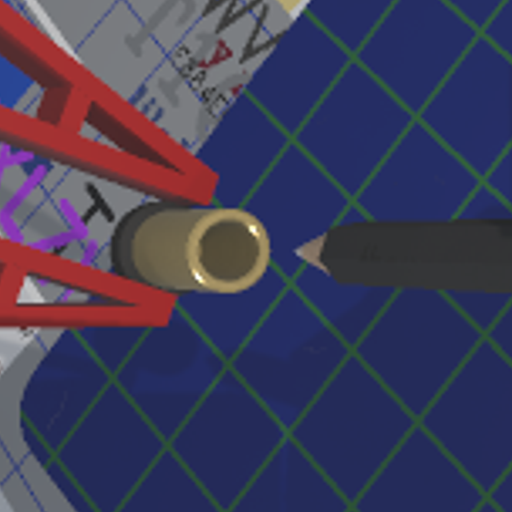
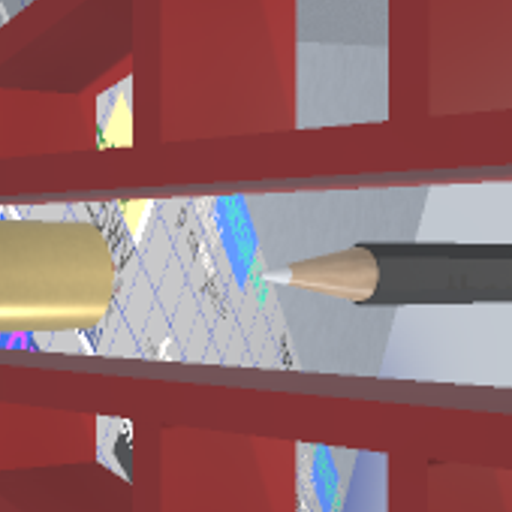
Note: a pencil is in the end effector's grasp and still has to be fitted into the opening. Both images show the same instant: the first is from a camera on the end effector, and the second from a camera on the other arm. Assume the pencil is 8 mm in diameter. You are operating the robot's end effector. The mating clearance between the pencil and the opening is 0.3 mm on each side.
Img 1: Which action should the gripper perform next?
It's lined up and straight, so guide it straight in.
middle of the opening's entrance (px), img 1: (230, 250)
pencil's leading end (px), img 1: (298, 251)
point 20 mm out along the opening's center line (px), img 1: (282, 251)
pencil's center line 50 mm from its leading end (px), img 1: (476, 254)
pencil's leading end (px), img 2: (259, 274)
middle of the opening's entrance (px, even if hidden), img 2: (83, 275)
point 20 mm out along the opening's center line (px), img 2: (222, 274)
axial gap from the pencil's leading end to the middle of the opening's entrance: 26 mm
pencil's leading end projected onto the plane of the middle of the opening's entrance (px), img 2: (83, 275)
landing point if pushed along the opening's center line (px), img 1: (230, 250)
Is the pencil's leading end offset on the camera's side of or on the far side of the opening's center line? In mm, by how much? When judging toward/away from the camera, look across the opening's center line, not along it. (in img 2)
0 mm
